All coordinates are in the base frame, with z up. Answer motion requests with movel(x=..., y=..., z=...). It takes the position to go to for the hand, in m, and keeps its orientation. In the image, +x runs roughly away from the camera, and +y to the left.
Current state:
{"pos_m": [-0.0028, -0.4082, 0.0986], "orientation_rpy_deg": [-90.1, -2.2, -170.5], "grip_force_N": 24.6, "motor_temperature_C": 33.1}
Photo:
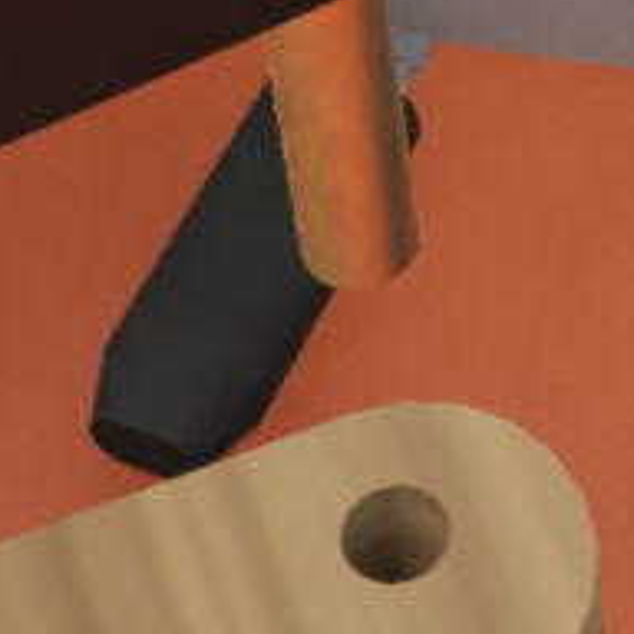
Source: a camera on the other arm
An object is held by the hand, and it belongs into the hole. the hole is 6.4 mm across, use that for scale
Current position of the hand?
[-0.0028, -0.4082, 0.0986]
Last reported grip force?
24.6 N
